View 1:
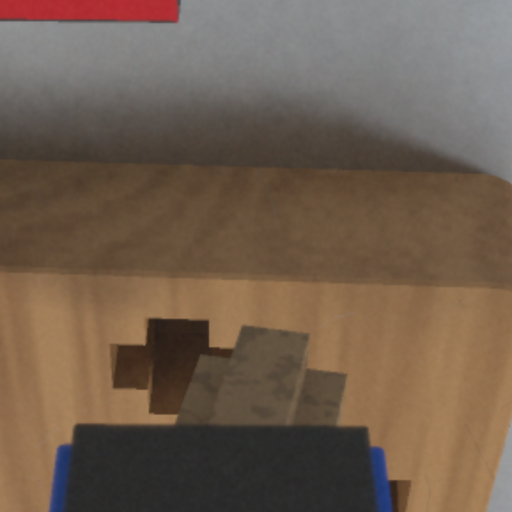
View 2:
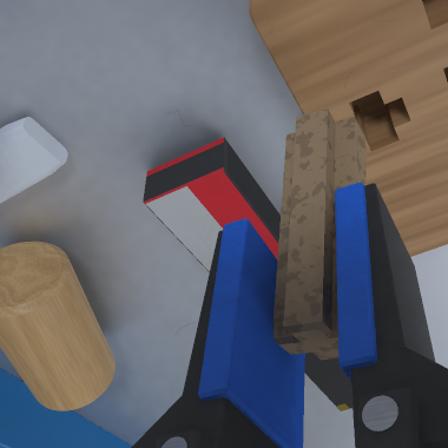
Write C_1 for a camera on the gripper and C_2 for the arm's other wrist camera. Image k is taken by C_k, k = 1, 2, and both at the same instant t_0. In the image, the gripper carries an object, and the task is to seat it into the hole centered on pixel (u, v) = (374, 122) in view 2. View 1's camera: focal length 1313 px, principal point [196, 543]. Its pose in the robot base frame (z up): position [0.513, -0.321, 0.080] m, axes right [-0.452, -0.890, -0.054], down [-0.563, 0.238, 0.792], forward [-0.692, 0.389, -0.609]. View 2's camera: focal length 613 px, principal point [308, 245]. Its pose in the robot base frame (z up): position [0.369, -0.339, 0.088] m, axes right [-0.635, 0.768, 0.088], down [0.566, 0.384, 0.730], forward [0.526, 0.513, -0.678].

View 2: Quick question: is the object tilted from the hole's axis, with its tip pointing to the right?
Yes
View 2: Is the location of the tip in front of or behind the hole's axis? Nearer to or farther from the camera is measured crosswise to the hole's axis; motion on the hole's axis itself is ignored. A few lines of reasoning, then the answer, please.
View 2: tip at [326, 133], hole at [374, 122]
View 1: tip at [272, 387], hole at [177, 368]
Let g be the gap along the axis, d the offset away from view 2's camera, and s the offset to the right in view 2
s ≈ -11.1 mm
In view 2 it looks -0.7 mm out along the axis: 0.61 g + 0.79 d + 0.05 s = -0.7
In view 1 it looks 1.0 mm out along the axis: 0.71 g - 0.07 d + 0.7 s = 1.0
Solving: g = 11.5 mm, d = -9.0 mm
Answer: In front
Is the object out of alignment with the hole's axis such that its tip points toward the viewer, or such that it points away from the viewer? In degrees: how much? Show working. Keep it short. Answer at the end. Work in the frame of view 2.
Tip at [326, 133]
30 mm back along its center line: [322, 254]
If it were straight, that would be at [343, 233]
The difference has a component of 20.0 px away from the viewer
At about 3.67 px/mm, that's 20.0 / 3.67 = 5.4 mm
Its back end leans asin(5.4 / 30) = 10° that way, so its tip points toward the viewer
Answer: Toward, 10°
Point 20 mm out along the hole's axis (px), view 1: [166, 500]
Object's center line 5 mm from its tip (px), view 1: [265, 414]
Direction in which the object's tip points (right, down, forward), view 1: [0.20, -0.64, 0.74]
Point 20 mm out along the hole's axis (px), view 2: [389, 177]
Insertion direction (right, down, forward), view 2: [-0.09, -0.73, 0.68]
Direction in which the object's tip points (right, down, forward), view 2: [0.04, -0.86, 0.51]
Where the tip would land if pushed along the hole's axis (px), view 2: [320, 102]
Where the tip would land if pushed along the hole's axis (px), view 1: [274, 312]
